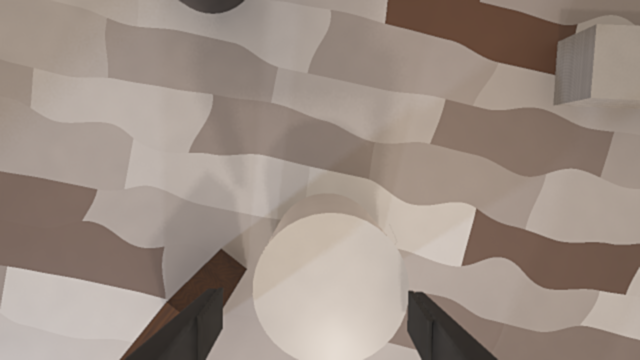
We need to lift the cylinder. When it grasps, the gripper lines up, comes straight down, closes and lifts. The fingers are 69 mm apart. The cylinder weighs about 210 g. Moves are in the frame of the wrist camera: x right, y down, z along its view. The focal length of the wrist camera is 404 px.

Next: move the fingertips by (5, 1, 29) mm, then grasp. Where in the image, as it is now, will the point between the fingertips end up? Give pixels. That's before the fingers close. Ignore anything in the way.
(326, 289)

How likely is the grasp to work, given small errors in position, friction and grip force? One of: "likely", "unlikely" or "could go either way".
likely

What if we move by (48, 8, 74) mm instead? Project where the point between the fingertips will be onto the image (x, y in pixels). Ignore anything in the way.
(401, 280)

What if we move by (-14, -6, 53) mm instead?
(289, 263)

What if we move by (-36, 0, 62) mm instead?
(249, 271)

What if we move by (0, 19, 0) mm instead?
(315, 359)
